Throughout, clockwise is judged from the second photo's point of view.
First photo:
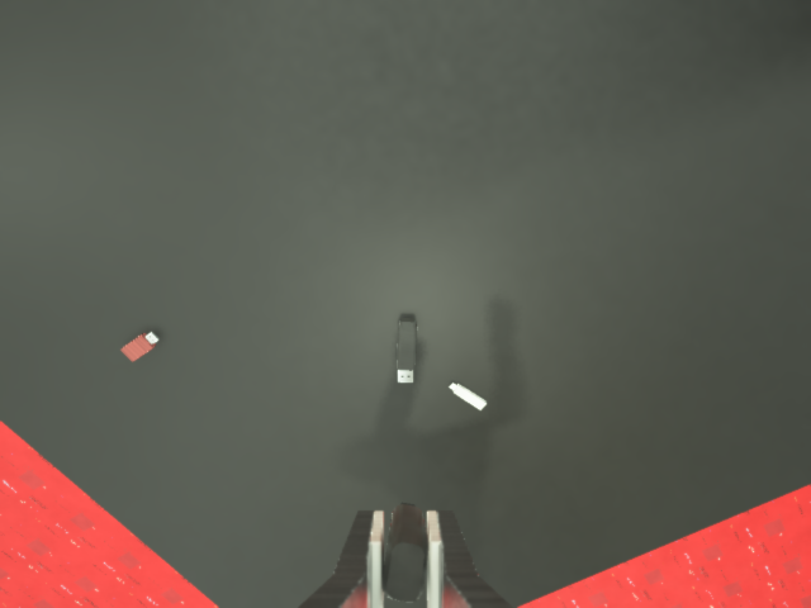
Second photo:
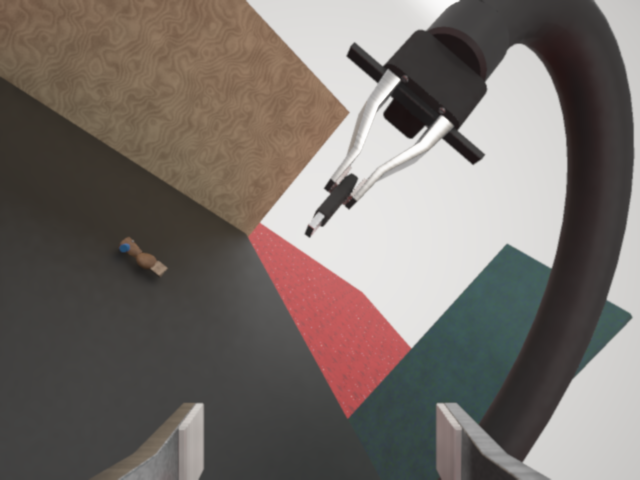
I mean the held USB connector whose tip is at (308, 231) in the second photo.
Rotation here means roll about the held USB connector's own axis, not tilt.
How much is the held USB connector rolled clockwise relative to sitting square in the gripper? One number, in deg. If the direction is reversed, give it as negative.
-9
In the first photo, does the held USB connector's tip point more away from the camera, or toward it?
away
